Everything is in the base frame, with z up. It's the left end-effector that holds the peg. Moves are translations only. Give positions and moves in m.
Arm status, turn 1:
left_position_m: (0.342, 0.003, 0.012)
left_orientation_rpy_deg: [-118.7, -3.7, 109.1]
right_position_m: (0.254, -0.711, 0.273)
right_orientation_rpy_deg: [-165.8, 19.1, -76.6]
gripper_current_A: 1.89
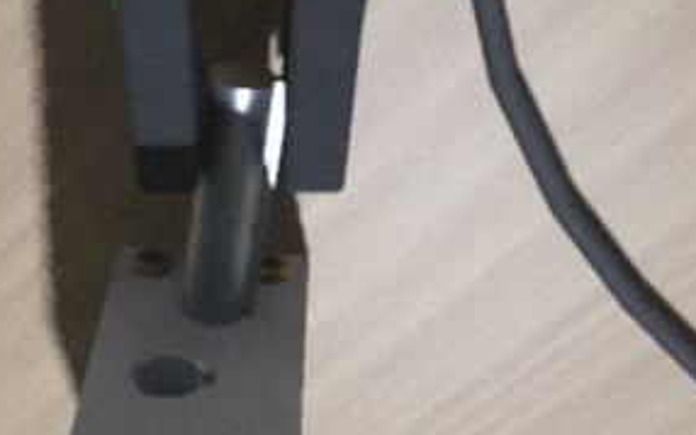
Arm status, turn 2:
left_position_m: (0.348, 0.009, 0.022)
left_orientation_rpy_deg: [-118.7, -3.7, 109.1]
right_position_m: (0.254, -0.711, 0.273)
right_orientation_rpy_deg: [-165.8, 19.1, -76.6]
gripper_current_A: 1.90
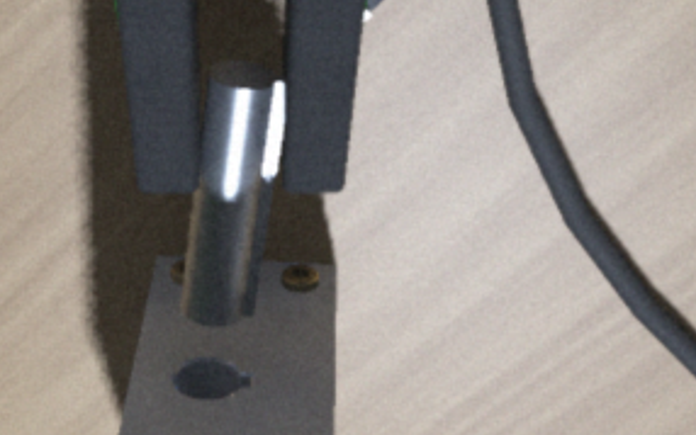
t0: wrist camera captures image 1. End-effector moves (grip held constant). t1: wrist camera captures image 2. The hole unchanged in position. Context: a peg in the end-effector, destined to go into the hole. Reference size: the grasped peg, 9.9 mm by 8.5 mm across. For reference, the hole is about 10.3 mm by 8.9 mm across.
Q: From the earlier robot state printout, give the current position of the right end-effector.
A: (0.254, -0.711, 0.273)
